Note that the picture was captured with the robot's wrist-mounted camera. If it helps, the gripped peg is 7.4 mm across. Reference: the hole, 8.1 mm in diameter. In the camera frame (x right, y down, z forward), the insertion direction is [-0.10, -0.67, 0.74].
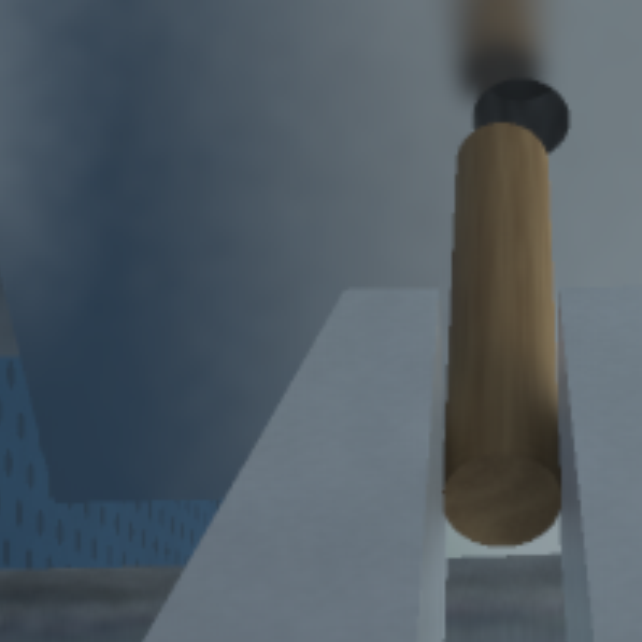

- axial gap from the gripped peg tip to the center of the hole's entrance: 6.7 mm
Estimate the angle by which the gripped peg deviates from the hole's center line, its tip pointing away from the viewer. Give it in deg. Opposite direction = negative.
7
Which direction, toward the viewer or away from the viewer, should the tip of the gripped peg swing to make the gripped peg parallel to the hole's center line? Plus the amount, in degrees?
toward, 7 degrees
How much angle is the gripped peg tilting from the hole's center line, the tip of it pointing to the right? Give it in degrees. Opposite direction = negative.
1
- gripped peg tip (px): [502, 164]
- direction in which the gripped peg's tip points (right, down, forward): [-0.09, -0.58, 0.81]
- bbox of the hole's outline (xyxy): [472, 78, 569, 160]
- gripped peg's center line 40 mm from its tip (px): [502, 463]
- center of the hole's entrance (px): [521, 120]
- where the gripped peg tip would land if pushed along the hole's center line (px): [501, 118]
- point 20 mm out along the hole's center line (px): [526, 267]
